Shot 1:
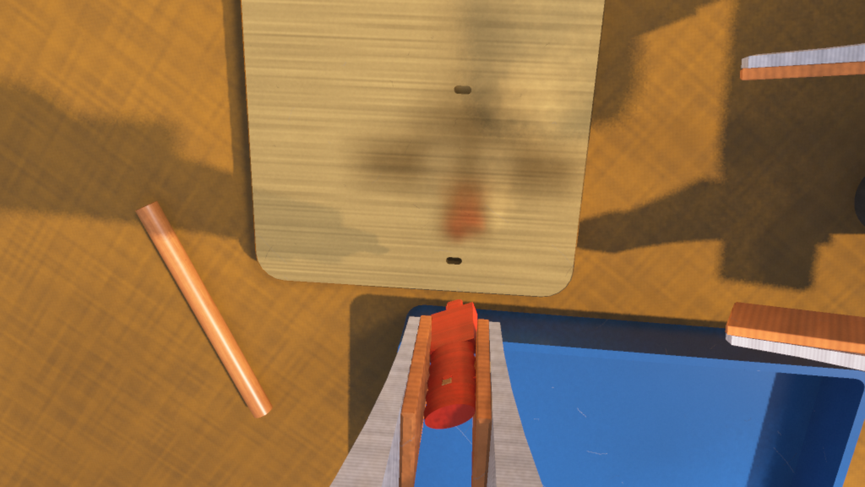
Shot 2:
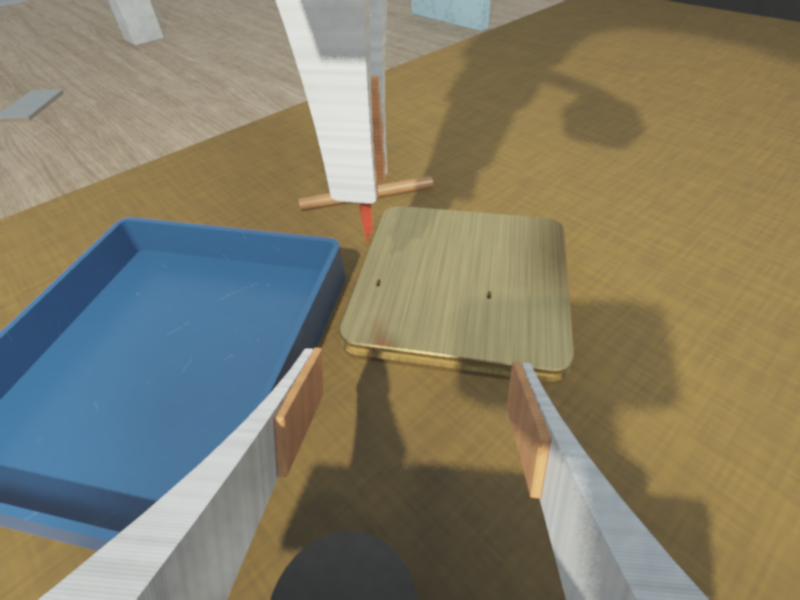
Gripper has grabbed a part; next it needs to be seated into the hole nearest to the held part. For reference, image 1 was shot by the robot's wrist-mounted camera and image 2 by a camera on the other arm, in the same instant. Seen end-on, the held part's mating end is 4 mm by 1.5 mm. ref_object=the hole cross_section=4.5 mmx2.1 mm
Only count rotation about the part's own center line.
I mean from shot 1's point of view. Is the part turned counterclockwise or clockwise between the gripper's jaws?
counterclockwise

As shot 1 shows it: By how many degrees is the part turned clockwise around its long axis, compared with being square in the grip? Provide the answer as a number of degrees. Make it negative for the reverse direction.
-21.8
